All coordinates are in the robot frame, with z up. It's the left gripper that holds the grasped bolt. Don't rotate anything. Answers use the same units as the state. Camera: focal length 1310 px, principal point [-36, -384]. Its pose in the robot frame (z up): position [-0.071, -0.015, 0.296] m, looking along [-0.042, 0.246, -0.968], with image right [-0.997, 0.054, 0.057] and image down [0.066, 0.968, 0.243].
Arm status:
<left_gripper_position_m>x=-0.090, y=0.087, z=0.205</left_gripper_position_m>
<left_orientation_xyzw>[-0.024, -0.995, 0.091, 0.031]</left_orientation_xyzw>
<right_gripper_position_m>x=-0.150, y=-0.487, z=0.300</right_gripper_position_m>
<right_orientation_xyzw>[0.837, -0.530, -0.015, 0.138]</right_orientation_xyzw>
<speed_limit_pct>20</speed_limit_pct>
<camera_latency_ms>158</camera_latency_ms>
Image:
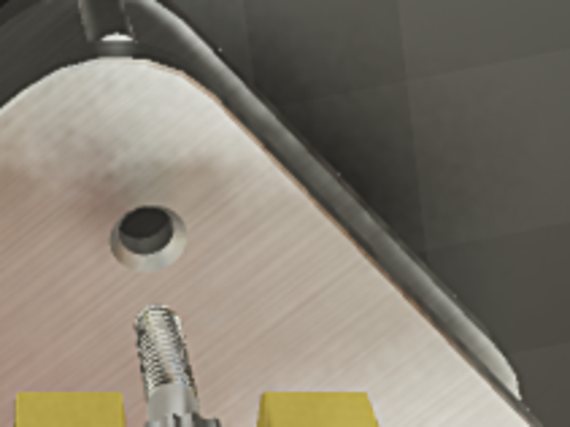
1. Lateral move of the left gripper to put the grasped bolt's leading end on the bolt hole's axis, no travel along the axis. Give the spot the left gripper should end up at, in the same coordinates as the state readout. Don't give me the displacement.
x=-0.091, y=0.083, z=0.205

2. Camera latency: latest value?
158 ms
